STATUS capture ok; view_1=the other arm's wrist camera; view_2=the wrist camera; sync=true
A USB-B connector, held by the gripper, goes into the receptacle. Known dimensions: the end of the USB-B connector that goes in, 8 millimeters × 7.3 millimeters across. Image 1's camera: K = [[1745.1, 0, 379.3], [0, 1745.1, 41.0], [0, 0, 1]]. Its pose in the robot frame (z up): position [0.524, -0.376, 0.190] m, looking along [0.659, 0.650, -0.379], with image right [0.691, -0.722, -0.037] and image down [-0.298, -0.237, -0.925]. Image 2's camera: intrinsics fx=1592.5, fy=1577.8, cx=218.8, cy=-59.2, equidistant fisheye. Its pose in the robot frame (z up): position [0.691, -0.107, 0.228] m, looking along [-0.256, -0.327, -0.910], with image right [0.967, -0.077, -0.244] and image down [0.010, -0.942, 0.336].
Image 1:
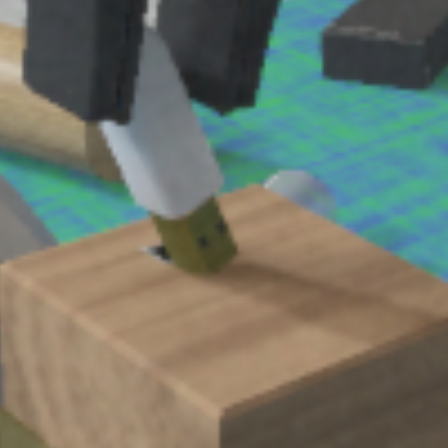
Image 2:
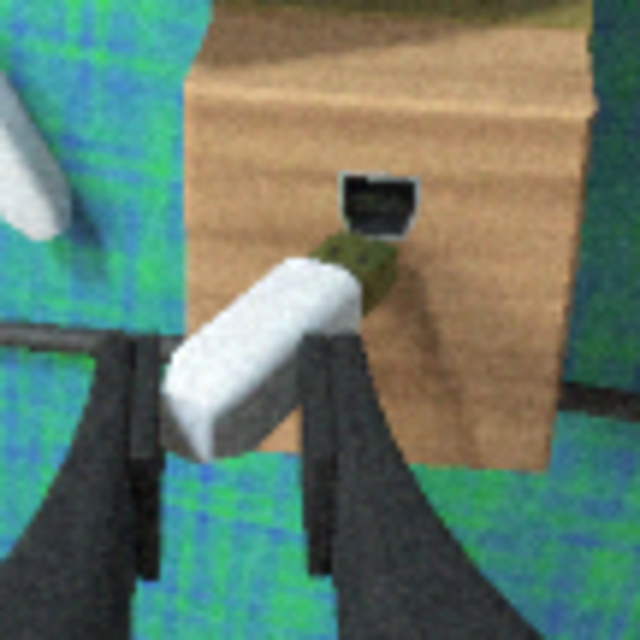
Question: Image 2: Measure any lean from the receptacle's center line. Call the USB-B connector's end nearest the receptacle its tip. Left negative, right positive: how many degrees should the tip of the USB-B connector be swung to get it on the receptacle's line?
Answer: -22°
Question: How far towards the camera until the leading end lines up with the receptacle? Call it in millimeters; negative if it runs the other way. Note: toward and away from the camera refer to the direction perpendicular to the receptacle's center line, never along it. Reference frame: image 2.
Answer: 7.0
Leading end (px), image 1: [210, 258]
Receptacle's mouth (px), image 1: [186, 251]
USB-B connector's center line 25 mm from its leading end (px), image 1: [147, 117]
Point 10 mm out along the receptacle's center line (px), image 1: [185, 188]
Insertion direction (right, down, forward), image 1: [-0.03, 0.95, 0.32]
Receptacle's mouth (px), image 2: [378, 206]
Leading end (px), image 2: [367, 263]
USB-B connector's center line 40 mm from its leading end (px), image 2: [189, 423]
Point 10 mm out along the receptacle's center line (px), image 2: [371, 250]
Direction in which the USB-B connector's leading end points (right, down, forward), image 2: [0.51, -0.23, 0.83]
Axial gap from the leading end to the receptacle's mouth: 1.8 mm
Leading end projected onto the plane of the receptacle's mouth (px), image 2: [368, 256]
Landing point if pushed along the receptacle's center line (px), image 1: [210, 269]
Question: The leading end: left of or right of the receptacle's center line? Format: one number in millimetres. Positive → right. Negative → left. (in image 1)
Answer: 3.4
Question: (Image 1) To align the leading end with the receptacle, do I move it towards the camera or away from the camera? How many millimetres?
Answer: Away, 6.1 mm
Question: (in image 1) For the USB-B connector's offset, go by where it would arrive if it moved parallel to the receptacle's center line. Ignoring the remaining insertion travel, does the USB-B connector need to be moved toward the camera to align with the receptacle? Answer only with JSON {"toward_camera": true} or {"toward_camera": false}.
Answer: {"toward_camera": false}
